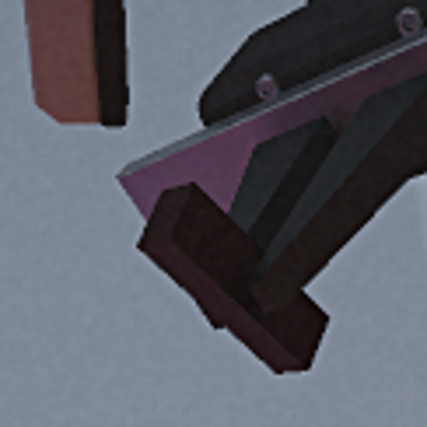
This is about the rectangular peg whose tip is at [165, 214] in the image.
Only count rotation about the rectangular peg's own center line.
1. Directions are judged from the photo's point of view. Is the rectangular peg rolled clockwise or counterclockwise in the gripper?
Clockwise
